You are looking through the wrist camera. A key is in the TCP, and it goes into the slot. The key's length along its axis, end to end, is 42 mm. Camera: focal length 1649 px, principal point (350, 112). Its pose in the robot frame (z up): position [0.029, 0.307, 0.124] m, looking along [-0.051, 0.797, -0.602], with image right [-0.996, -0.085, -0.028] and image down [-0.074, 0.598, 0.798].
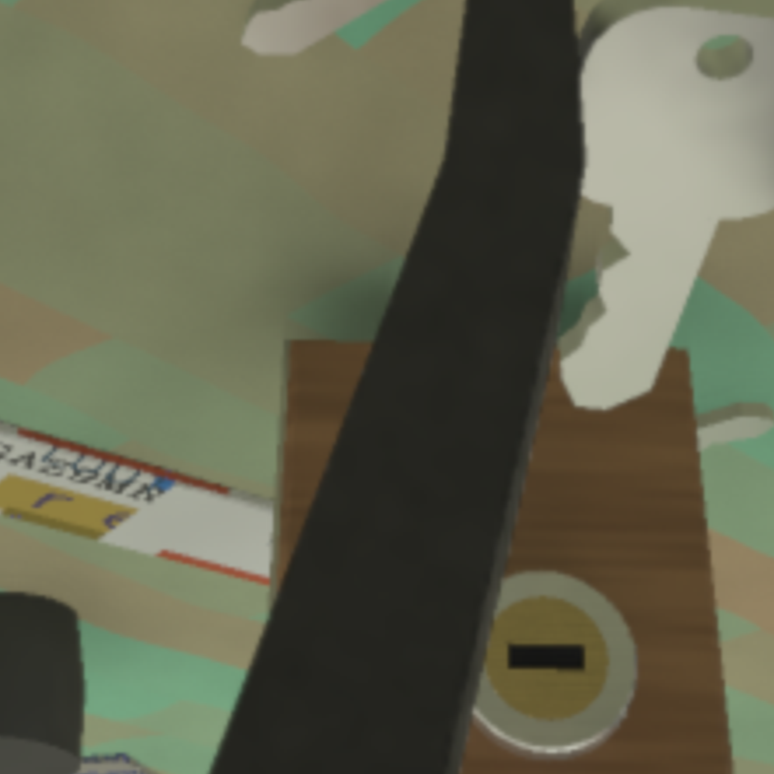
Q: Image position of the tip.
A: (589, 395)

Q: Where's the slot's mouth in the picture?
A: (545, 657)

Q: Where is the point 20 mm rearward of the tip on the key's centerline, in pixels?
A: (651, 228)

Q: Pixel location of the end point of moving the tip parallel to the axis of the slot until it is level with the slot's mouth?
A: (528, 659)

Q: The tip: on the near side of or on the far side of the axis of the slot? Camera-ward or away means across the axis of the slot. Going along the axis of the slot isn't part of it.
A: Near side

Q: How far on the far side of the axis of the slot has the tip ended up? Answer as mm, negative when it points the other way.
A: -0.9

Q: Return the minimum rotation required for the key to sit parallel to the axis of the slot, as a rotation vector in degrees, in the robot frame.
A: [-13, -1, 9]

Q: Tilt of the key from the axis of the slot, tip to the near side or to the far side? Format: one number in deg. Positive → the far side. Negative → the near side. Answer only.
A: -15

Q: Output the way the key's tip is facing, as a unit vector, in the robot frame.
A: [0.06, 0.97, 0.22]

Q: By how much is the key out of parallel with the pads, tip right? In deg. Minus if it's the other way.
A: -9

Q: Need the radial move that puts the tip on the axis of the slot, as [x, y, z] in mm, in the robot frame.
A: [-2.1, -0.2, -0.4]

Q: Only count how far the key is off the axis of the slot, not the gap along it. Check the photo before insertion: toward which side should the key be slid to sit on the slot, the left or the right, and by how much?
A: The right, 1.9 mm

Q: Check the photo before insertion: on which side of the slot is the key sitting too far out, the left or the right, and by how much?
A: The left, 1.9 mm

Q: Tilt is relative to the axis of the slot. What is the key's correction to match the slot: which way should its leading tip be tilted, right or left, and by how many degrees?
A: Right, 5 degrees

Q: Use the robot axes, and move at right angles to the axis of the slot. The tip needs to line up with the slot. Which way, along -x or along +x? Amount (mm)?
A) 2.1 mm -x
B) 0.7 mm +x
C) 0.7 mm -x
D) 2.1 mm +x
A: A
